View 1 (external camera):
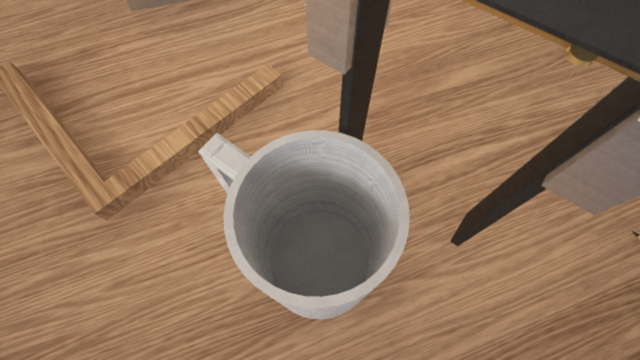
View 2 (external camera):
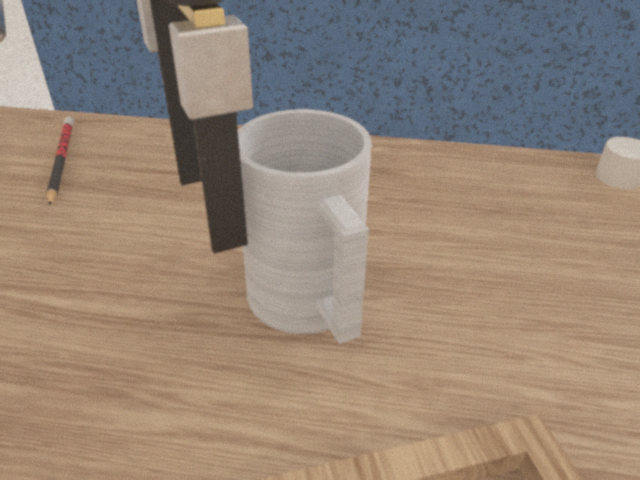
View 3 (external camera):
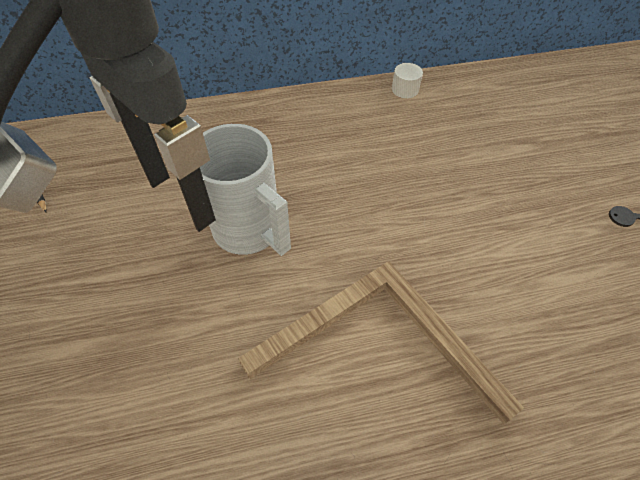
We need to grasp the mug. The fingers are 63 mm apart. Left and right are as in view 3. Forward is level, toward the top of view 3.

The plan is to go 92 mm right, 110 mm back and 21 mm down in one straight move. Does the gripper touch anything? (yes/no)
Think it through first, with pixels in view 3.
Path of the gripper's tip: (182, 203) to (282, 331)
Height above the table: 59 mm to 37 mm
Nothing is in the way.
Answer: no
